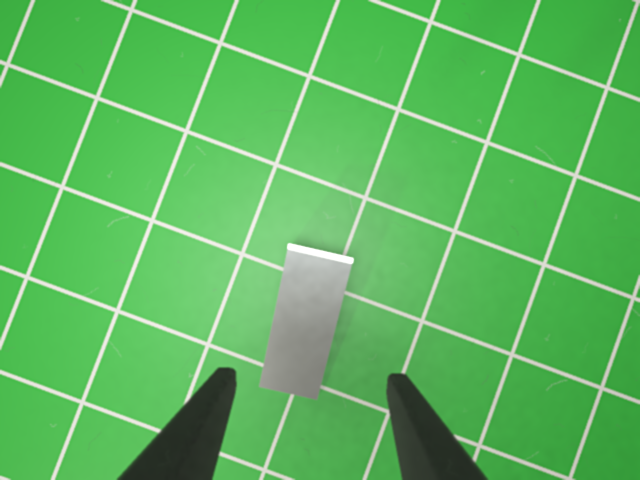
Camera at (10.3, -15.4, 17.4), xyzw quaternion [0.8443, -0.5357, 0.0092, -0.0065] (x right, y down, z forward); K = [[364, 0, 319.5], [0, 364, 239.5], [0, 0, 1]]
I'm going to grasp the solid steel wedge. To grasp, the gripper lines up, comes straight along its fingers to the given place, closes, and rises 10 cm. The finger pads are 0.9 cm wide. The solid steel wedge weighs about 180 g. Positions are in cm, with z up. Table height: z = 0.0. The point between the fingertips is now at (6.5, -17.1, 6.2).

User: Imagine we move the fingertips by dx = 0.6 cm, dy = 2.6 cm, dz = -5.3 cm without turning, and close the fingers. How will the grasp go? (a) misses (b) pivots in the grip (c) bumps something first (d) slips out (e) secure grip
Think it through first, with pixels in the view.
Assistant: Open fingertips: (216, 300) and (318, 303)
Their height above the table: 0.9 cm
Way in: a finger hits the solid steel wedge at (328, 314).
Answer: c

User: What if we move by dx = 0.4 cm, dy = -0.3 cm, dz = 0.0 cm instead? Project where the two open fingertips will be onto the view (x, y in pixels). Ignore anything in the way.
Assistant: (252, 371) and (402, 376)

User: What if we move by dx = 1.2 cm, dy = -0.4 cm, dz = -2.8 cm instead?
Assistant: (275, 328) and (395, 332)
